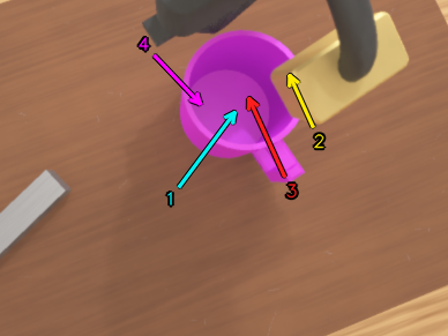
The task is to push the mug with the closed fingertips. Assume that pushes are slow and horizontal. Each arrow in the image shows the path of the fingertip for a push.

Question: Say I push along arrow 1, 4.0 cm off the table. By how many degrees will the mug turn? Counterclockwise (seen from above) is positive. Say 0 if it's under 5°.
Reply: 0
